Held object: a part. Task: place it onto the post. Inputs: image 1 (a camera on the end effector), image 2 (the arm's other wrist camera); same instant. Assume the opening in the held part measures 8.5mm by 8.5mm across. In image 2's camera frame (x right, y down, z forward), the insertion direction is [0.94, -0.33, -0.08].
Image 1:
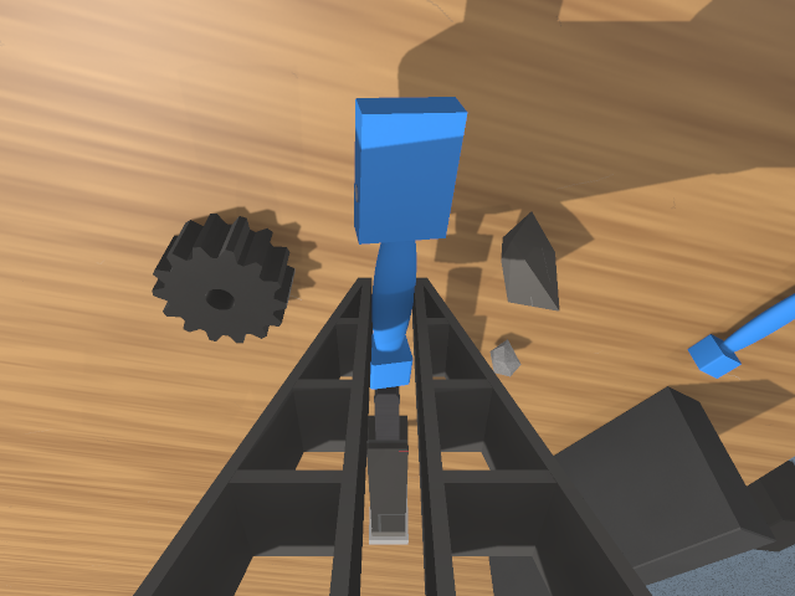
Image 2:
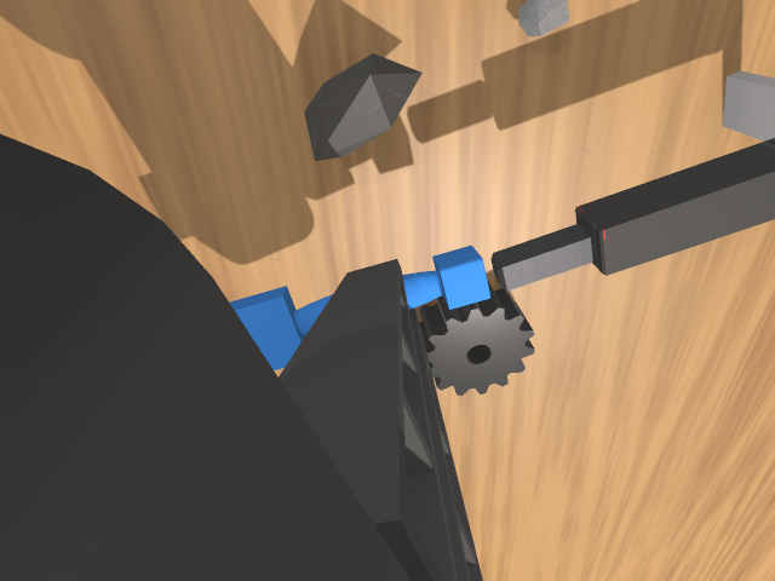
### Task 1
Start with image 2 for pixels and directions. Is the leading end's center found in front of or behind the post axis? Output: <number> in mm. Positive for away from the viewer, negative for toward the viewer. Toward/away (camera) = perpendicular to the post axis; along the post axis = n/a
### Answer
3
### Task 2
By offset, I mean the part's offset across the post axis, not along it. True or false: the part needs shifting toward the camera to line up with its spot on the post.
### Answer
True
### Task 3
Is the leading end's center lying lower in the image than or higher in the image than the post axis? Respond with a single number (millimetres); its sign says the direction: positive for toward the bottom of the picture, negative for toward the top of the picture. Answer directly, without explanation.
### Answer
-2
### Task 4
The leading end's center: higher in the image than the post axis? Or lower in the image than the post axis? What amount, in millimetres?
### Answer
higher, 2 mm
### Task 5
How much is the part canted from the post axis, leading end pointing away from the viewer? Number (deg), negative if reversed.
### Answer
2.4
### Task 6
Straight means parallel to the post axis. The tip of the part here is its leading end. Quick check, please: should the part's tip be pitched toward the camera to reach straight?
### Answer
Yes
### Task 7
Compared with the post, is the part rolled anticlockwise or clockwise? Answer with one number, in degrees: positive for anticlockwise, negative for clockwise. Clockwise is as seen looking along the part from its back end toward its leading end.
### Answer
12.0
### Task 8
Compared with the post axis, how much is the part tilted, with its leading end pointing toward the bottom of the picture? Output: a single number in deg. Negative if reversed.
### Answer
3.0
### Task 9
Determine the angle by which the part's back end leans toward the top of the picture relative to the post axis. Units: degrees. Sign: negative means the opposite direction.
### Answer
3.0
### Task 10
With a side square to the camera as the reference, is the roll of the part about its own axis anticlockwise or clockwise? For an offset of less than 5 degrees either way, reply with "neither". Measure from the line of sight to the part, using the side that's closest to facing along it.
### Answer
clockwise
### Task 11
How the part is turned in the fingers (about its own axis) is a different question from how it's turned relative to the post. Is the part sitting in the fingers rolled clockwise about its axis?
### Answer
no
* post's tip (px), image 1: (386, 387)
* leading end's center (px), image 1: (386, 371)
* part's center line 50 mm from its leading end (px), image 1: (397, 247)
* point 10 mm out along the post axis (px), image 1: (386, 367)
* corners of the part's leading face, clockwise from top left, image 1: (363, 358), (401, 354), (410, 385), (370, 390)
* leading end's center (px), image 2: (481, 271)
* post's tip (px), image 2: (496, 273)
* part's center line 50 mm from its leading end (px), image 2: (313, 318)
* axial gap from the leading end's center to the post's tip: 3 mm
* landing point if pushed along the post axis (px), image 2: (492, 267)
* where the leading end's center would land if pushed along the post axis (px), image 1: (386, 378)
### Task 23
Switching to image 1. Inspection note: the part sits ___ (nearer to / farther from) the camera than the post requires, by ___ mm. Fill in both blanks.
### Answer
Farther from, 4 mm
